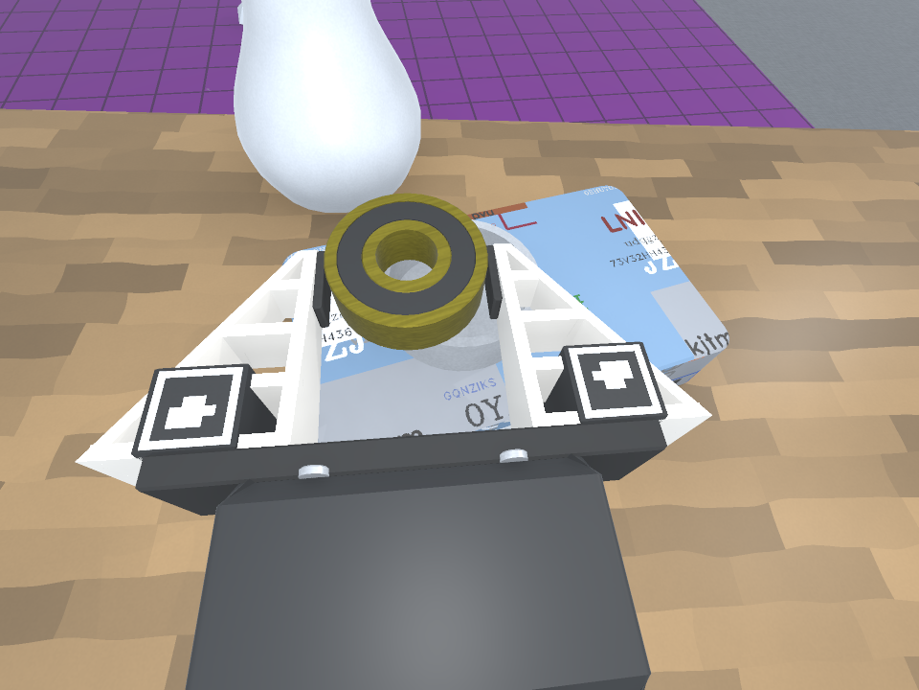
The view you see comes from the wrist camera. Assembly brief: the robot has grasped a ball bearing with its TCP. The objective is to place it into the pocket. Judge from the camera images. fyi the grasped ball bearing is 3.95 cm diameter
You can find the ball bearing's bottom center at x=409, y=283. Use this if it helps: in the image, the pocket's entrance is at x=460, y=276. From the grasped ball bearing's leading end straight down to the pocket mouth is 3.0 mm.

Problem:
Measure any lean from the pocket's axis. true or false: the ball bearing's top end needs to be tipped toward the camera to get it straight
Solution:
false
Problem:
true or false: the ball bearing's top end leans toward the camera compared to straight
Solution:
true
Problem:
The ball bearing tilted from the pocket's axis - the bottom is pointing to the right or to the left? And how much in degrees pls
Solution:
0 degrees
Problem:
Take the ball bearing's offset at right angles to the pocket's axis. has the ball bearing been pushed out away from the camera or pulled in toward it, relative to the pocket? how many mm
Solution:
pulled in toward the camera, 5 mm
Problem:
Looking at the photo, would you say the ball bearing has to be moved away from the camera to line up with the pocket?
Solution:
Yes
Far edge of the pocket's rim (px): x=459, y=225
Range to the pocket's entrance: 12.6 cm
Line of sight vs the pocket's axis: 39 degrees
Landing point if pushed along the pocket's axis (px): x=409, y=289
